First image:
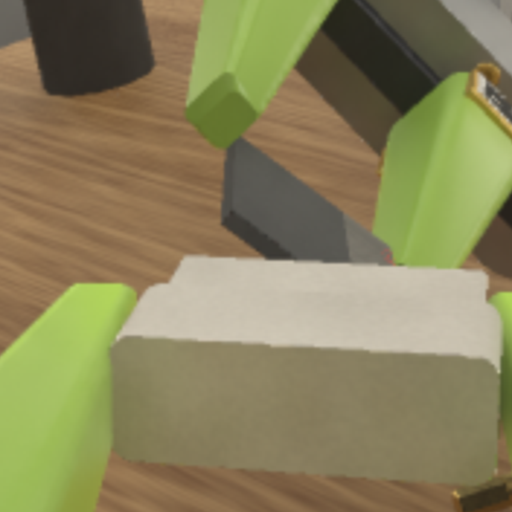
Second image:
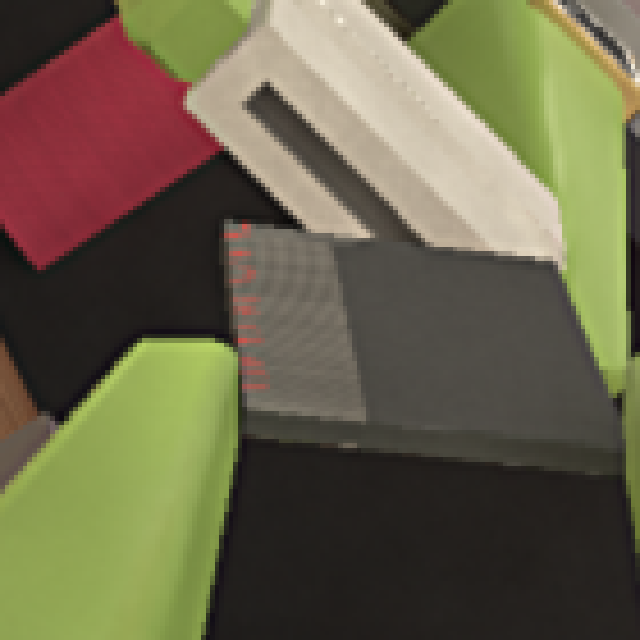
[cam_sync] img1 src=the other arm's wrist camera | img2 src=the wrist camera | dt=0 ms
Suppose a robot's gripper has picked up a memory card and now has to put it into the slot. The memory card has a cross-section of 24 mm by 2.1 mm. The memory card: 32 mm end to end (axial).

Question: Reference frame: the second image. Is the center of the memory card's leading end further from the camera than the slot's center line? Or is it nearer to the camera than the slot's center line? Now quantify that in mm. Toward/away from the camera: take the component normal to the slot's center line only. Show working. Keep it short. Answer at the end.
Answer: The second image: leading end at (388, 253), slot at (369, 208)
The first image: leading end at (316, 284), slot at (331, 304)
Let g be the gap along the axis, d the offset away from the second image's camera, and s the offset to the right in the second image
s ≈ 1.6 mm
In the second image it looks 3.1 mm out along the axis: 0.27 g + 0.96 d - 0.01 s = 3.1
In the first image it looks 1.6 mm out along the axis: 0.34 g - 0.84 d + 0.42 s = 1.6
Solving: g = 6.3 mm, d = 1.5 mm
Answer: 1.5 mm further

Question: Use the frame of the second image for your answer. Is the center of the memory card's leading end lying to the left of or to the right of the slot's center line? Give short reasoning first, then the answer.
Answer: Leading end at (388, 253), slot at (369, 208)
Gap along the axis ≈ 6.3 mm
Pushed straight in, it lands at (389, 229)
Its miss has a component of 22.2 px to the right
Scale that way ≈ 13.54 px/mm
Offset = 22.2 / 13.54 = 1.6 mm
Answer: right

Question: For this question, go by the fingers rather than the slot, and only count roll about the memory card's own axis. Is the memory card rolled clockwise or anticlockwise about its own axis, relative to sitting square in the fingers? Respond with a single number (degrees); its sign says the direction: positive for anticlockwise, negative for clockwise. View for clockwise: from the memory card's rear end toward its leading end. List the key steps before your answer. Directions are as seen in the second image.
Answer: Across its leading end, its midline runs from (223, 234) to (552, 272)
Square in the fingers, that would run from (221, 256) to (554, 249)
So it's rolled about 8° clockwise
Answer: -8

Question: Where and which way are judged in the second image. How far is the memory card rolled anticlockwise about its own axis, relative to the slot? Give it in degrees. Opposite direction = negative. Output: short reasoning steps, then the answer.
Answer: Across its leading end, its midline runs from (223, 234) to (552, 272)
Matched to the slot, that would run from (271, 143) to (502, 360)
So it's rolled about 37° anticlockwise
Answer: 37

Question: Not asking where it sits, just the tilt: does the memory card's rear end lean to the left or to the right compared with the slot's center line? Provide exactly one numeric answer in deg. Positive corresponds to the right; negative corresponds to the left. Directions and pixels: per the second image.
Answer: 7

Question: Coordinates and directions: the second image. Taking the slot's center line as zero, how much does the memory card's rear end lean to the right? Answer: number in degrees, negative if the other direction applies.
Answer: 7

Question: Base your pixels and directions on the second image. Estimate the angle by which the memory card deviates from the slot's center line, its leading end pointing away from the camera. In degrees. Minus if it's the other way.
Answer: -4

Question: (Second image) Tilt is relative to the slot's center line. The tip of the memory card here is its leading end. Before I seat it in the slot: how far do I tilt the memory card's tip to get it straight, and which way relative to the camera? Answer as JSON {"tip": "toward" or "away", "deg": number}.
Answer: {"tip": "away", "deg": 4}

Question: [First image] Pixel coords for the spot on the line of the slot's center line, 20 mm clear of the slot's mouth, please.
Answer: (349, 247)

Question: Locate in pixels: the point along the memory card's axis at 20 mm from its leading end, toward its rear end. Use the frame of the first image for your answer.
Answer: (311, 226)

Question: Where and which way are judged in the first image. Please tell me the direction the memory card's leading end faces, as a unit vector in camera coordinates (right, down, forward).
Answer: [-0.05, 0.26, -0.96]

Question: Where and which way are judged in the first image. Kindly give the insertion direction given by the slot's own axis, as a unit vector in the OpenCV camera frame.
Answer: [-0.18, 0.24, -0.95]

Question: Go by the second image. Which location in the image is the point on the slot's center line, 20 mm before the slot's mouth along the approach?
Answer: (361, 289)

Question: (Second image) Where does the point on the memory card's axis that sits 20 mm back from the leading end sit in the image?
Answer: (416, 364)

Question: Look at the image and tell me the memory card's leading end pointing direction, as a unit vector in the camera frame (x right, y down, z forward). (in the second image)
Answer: [0.00, -0.31, 0.95]

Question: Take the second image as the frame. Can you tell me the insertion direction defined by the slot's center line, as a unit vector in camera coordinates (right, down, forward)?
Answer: [0.11, -0.24, 0.97]

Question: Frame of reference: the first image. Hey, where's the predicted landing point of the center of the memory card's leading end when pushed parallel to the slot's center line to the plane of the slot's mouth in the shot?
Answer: (310, 303)

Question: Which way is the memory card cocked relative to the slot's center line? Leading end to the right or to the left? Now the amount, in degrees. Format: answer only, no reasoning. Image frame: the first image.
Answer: 8 degrees right

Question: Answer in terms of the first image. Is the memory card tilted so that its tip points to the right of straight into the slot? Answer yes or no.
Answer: yes
